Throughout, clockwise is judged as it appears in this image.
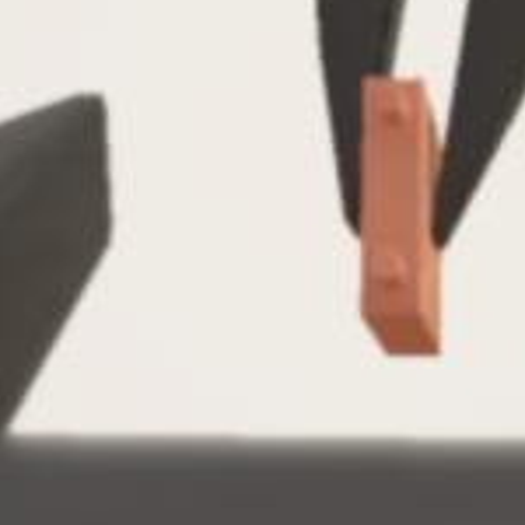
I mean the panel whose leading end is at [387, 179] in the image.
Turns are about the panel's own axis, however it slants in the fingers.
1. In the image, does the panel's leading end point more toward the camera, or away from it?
Toward
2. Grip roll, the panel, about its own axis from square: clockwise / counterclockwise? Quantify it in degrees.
9° counterclockwise
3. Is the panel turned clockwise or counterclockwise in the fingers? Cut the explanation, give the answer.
Counterclockwise
